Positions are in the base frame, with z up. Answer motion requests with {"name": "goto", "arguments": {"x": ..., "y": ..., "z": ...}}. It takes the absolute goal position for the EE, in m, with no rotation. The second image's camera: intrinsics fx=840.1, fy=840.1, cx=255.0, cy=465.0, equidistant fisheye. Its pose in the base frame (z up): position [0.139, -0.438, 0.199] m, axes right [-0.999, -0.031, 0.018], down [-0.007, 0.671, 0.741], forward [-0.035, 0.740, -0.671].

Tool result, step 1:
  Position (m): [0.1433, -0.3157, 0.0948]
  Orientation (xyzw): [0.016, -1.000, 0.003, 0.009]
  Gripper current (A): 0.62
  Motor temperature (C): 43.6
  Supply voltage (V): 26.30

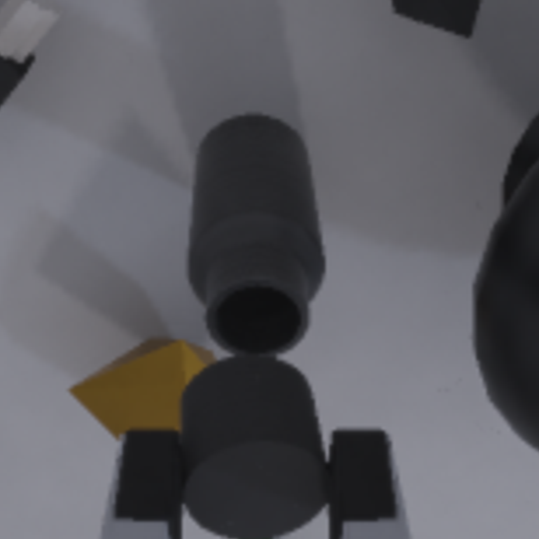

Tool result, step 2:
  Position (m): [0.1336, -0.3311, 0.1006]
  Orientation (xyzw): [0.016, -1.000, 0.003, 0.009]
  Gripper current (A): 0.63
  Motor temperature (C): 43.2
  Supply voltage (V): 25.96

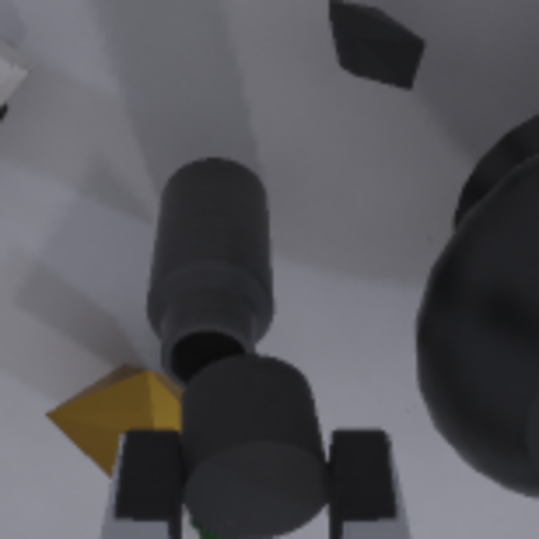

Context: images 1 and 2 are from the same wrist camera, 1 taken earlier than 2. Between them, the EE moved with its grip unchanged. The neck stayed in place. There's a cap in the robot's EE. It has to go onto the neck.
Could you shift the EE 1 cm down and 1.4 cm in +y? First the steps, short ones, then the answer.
Now at [0.1336, -0.3311, 0.1006]
Move by [0.0000, 0.0140, -0.0100]
x: 0.1336 + 0.0000 = 0.1336
y: -0.3311 + 0.0140 = -0.3171
z: 0.1006 - 0.0100 = 0.0906
Final answer: {"name": "goto", "arguments": {"x": 0.1336, "y": -0.3171, "z": 0.0906}}
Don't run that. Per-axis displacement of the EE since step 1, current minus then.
[-0.0097, -0.0154, 0.0058]
